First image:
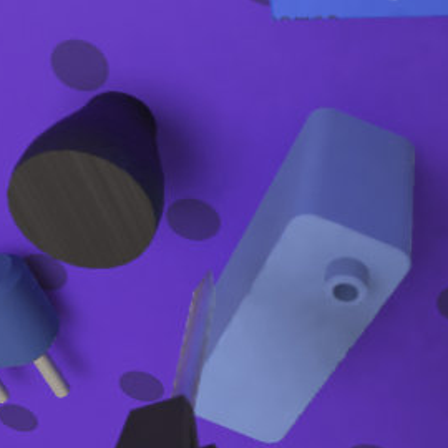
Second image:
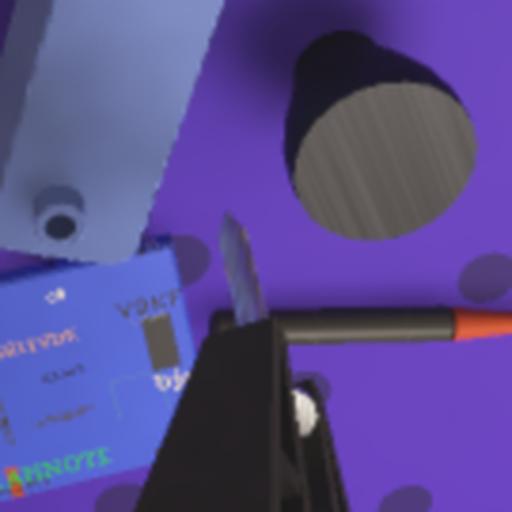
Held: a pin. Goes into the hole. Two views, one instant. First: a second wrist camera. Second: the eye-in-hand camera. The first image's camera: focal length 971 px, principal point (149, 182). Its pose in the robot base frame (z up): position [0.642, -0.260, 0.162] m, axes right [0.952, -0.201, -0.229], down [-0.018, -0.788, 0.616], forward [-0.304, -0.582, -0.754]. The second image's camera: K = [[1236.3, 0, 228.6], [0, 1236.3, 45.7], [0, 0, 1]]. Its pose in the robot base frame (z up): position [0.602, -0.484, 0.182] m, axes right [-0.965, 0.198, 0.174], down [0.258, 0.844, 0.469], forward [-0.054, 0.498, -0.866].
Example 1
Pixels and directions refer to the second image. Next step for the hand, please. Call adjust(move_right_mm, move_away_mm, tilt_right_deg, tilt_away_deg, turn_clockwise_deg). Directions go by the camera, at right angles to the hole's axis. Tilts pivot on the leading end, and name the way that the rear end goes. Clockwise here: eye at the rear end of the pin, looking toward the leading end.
adjust(-23.7, -3.1, 2, 2, 0)

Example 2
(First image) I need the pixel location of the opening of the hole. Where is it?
(345, 292)

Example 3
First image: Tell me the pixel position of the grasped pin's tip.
(209, 270)

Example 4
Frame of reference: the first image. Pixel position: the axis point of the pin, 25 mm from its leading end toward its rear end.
(186, 383)

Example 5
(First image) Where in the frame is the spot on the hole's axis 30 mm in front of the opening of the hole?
(330, 432)

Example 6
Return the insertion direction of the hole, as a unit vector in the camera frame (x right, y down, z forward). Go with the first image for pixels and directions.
[0.23, -0.62, 0.75]

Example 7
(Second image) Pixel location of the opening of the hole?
(60, 227)

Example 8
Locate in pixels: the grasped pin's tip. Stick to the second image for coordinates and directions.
(226, 211)

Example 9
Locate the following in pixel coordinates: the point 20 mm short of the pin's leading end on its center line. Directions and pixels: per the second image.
(247, 297)

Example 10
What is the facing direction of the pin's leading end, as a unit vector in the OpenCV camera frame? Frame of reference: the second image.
[-0.14, -0.44, 0.89]

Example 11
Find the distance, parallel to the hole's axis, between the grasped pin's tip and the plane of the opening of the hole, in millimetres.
0.2 mm

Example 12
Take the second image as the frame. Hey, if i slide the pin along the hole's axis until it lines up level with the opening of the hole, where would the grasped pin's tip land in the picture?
(226, 211)

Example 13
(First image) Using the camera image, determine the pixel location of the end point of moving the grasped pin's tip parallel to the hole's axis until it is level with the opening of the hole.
(210, 270)

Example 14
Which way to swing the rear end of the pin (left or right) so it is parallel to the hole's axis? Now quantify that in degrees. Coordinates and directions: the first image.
Left, 2.2°

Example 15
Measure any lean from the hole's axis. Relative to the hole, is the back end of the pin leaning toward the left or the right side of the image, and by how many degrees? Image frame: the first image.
Toward the right side, 2.2 degrees

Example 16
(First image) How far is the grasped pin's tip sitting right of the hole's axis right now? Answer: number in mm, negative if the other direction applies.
-23.9
